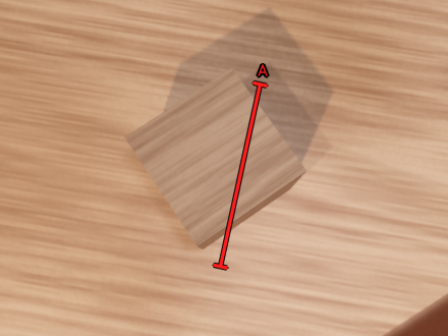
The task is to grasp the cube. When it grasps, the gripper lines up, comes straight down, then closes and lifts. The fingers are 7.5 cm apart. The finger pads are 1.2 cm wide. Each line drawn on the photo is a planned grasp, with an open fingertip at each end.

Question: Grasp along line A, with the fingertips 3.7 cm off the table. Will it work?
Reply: No.
